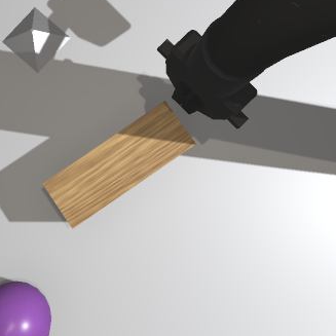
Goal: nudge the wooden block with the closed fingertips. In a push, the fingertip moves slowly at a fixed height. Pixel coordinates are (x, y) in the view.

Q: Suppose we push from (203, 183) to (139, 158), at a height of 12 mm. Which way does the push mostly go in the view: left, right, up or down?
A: left

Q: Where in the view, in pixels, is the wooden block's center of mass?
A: (117, 166)

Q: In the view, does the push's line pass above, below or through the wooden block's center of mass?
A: Above it

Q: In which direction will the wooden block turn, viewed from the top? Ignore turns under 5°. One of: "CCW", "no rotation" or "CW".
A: CCW
